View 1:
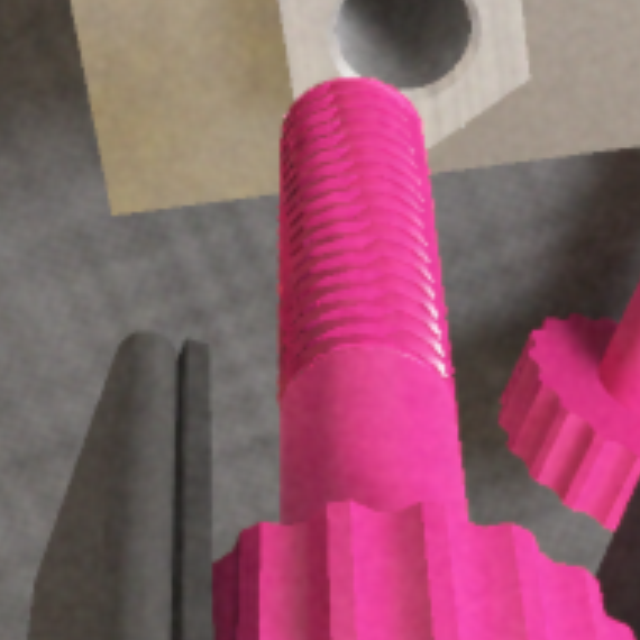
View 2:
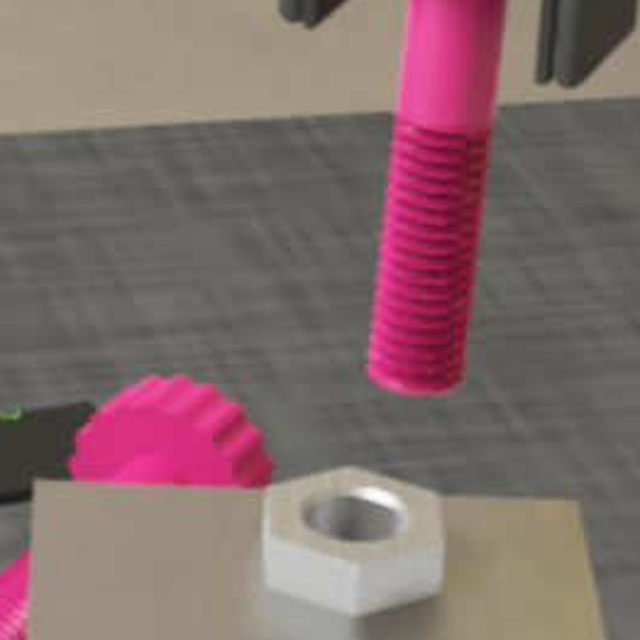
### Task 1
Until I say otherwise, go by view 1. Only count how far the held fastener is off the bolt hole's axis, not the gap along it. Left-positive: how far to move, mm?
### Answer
-6 mm
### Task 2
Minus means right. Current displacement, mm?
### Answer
6 mm
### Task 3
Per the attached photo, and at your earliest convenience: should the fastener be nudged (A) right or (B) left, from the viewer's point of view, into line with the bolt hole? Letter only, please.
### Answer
A
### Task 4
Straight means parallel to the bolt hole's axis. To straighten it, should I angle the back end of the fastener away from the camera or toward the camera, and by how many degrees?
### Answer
Toward the camera, 5 degrees
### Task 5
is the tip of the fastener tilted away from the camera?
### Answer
no
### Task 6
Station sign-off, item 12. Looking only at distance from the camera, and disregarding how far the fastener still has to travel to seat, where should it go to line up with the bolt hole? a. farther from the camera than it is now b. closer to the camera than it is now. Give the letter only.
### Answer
a
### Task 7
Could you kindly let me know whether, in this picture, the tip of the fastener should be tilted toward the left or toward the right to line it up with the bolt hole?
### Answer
The tip should be tilted toward the left.
